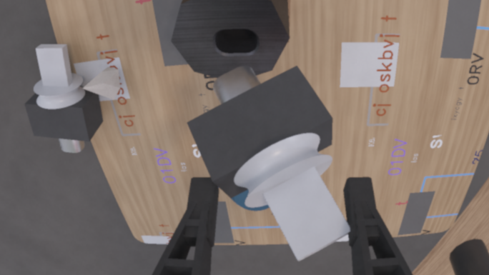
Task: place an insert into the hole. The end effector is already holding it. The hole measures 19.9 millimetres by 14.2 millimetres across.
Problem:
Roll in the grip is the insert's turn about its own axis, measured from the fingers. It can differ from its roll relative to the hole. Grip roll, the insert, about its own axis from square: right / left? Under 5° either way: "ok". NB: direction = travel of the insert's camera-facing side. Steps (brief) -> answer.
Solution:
Across its leading end, its midline runs from x=214, y=89 to x=251, y=70
Square in the fingers, that would run from x=213, y=87 to x=251, y=71
So it's rolled about 9° left
Final answer: Left
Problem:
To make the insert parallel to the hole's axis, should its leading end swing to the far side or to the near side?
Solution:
Far side
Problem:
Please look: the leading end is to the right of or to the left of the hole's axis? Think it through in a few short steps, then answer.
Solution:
Leading end at x=232, y=79, hole at x=236, y=42
Gap along the axis ≈ 21.9 mm
Pushed straight in, it lands at x=236, y=48
Its miss has a component of 1.6 px right
Scale that way ≈ 2.11 px/mm
Offset = 1.6 / 2.11 = 0.8 mm
Final answer: Right
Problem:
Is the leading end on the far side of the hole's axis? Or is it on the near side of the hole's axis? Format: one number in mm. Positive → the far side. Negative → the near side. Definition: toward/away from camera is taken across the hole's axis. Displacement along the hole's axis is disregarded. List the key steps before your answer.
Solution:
Leading end at x=232, y=79, hole at x=236, y=42
Gap along the axis ≈ 21.9 mm
Pushed straight in, it lands at x=236, y=48
Its miss has a component of 6.0 px to the far side
Scale that way ≈ 1.67 px/mm
Offset = 6.0 / 1.67 = 3.6 mm
Final answer: 3.6
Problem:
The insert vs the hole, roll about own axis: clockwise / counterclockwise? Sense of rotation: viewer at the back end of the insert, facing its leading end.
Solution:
Counterclockwise
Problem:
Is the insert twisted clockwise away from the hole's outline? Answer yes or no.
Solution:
No
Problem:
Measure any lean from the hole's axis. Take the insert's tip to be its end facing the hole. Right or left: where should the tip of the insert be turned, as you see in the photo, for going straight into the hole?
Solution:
right
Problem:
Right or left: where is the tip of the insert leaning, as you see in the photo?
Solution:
left
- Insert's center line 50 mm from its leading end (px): x=286, y=176
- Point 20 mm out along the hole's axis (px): x=232, y=70
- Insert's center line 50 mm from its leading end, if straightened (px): x=221, y=178
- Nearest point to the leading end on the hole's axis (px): x=231, y=73
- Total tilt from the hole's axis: 29°
